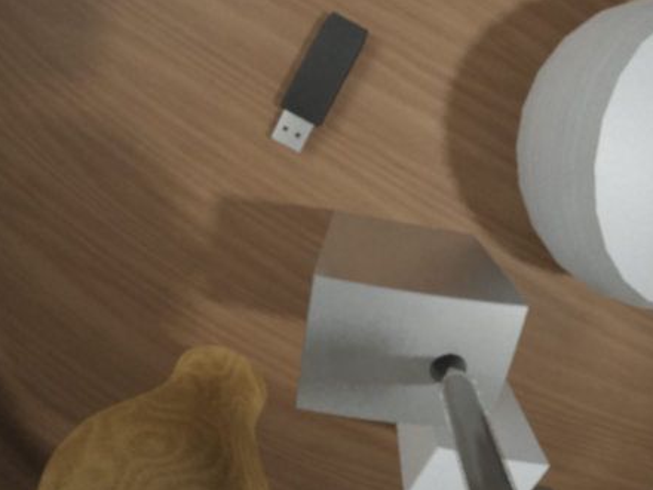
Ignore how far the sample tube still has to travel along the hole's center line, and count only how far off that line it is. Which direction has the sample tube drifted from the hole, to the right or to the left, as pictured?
It has drifted to the right.
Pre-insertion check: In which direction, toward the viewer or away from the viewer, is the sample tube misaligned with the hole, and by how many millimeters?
Away from the viewer, 1 mm
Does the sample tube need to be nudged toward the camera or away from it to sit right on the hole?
Toward it
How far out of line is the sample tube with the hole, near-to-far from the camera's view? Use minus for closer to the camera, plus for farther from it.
+1 mm
